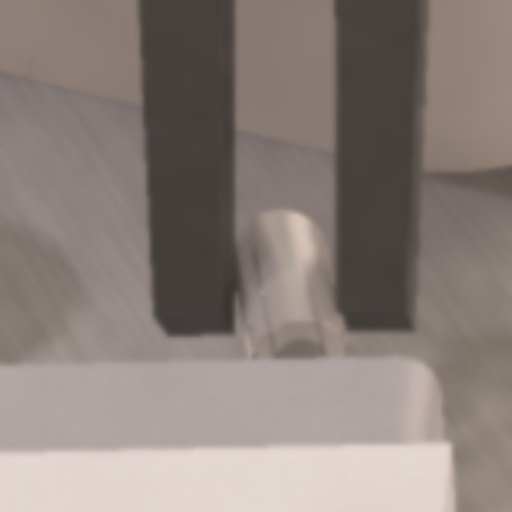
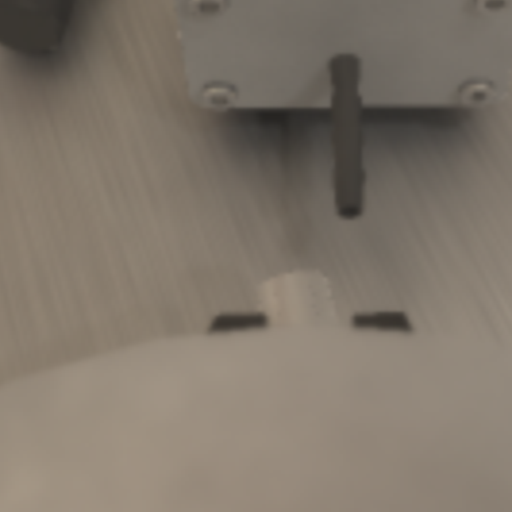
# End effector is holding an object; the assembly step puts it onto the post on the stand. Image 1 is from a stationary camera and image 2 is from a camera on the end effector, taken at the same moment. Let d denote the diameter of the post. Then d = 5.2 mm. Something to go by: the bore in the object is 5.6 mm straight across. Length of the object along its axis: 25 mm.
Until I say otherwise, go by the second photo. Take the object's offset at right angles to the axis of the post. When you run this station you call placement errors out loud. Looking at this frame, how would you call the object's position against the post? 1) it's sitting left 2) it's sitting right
1

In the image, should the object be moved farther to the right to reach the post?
Yes

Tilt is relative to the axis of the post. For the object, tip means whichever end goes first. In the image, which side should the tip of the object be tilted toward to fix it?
Right

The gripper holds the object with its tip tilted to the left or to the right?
The tip is tilted to the left.

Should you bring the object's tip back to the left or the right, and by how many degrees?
The right, 10°
